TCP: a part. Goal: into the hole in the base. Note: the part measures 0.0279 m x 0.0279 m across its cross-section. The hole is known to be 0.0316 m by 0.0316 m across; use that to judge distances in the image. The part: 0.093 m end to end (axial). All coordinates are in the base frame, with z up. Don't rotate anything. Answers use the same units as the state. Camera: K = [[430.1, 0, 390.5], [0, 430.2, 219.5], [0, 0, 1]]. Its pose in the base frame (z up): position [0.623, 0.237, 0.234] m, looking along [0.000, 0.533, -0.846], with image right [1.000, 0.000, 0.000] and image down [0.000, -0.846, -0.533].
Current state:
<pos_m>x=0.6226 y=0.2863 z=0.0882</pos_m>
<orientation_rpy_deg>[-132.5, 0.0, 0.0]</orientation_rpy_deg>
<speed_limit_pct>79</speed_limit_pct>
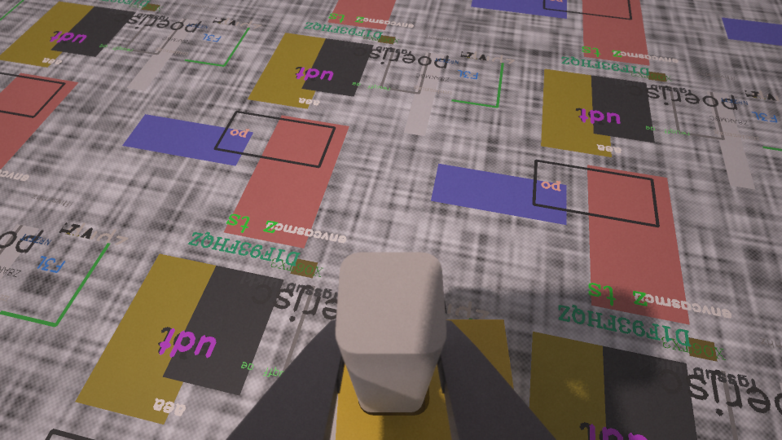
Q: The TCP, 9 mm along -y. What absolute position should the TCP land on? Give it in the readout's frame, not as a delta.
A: x=0.6226 y=0.2773 z=0.0882

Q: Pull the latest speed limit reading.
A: 79%

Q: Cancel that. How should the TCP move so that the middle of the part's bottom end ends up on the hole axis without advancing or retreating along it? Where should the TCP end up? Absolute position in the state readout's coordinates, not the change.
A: x=0.6238 y=0.2872 z=0.0882
